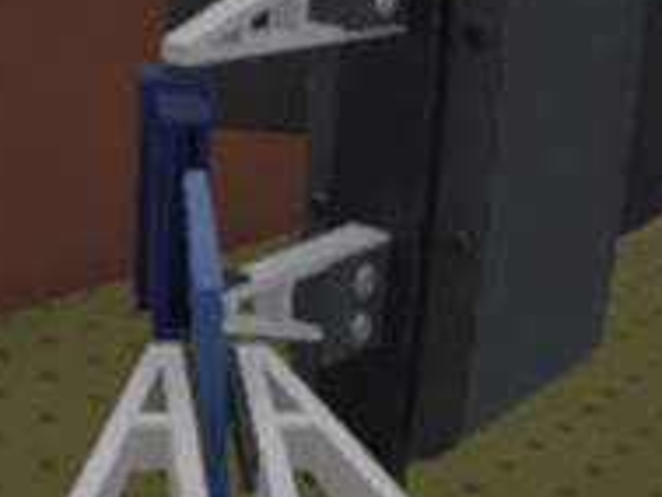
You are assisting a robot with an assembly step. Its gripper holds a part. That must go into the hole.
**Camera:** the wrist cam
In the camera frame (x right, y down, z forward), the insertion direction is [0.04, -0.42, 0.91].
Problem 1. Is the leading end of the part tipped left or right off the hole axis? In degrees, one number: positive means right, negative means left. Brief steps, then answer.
Leading end at (200, 282)
30 mm back along its center line: (213, 412)
If it were straight, that would be at (232, 405)
The difference has a component of 20.1 px left
At about 11.96 px/mm, that's 20.1 / 11.96 = 1.7 mm
Its rear end leans asin(1.7 / 30) = 3° that way, so its leading end points right
Answer: 3

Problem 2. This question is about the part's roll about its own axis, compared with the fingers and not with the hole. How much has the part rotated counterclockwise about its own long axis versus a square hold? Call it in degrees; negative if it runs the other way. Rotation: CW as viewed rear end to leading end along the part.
5

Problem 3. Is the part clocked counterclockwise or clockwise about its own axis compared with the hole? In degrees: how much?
Counterclockwise, 5°
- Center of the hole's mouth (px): (183, 233)
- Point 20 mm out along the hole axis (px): (198, 293)
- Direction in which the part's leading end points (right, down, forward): [0.09, -0.44, 0.90]
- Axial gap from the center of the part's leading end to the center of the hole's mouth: 17.9 mm
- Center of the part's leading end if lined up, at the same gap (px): (196, 286)
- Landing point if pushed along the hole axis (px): (186, 229)
